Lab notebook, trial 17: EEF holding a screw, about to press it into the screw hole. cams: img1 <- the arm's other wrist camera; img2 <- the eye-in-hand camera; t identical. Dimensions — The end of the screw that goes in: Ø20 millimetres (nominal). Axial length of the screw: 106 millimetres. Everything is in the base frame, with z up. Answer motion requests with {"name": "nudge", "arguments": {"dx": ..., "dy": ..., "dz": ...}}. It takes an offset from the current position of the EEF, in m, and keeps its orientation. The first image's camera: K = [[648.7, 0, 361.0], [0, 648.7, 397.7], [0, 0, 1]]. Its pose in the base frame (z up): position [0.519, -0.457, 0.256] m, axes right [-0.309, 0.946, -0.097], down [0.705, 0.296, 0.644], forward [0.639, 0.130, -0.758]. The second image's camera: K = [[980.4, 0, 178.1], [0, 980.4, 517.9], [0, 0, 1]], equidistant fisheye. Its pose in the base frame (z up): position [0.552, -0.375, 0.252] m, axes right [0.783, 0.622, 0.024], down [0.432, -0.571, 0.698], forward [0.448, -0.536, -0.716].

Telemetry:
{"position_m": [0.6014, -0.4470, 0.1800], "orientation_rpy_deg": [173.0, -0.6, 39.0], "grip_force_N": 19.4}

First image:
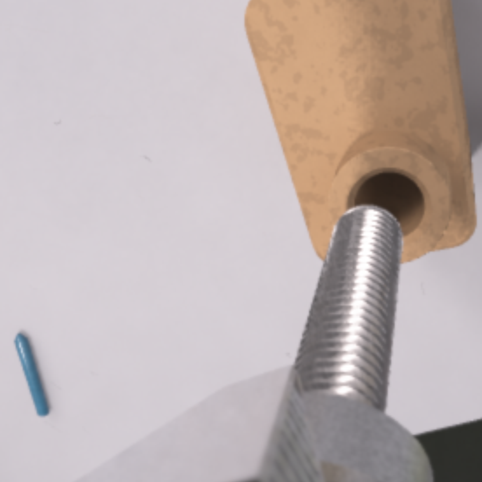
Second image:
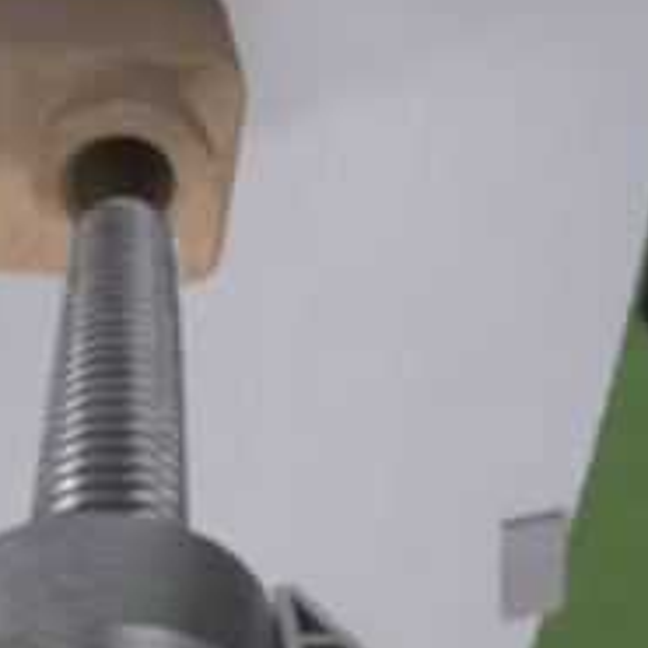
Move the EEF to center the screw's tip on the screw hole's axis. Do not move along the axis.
{"name": "nudge", "arguments": {"dx": -0.0038, "dy": 0.0038, "dz": 0.0000}}
